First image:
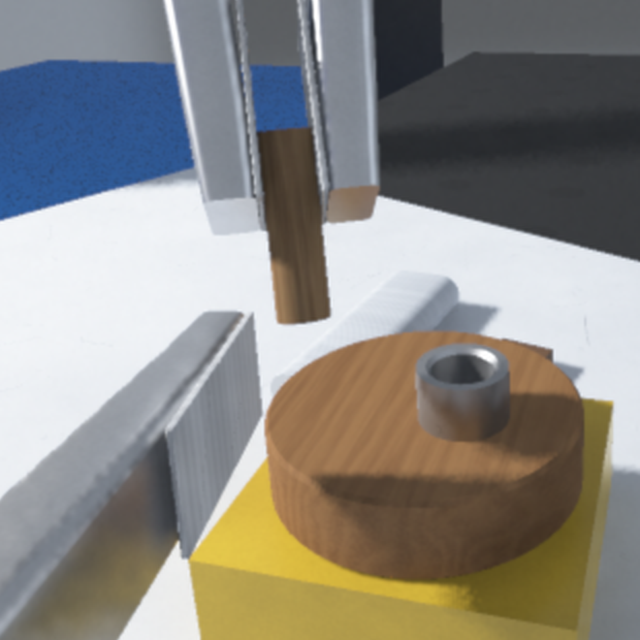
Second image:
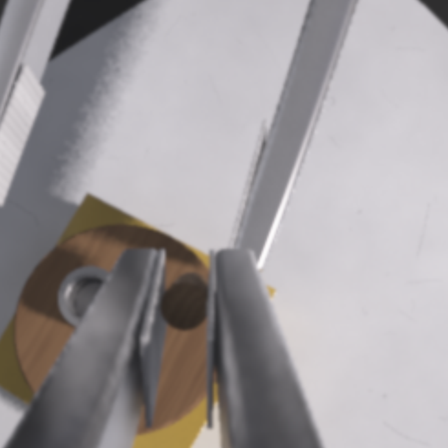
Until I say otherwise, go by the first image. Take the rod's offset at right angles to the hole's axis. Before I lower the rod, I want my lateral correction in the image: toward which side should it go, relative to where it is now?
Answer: The right.
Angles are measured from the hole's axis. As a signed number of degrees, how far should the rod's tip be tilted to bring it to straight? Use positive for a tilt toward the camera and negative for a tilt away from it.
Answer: -15°
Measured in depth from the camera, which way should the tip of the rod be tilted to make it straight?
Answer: Away from the camera
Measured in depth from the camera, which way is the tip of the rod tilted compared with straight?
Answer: Toward the camera
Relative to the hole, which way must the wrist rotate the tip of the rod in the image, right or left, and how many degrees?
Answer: Left, 2 degrees
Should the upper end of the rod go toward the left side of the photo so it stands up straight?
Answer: No
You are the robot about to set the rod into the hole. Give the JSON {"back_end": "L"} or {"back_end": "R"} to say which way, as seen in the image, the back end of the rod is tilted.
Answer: {"back_end": "L"}
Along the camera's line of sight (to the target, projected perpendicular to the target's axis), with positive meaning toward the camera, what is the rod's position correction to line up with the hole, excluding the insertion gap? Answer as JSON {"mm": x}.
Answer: {"mm": -3.2}
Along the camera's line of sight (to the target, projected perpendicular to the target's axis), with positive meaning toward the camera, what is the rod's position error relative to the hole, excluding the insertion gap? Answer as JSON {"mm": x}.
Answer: {"mm": 3.2}
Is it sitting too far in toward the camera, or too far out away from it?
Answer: Too far in toward the camera
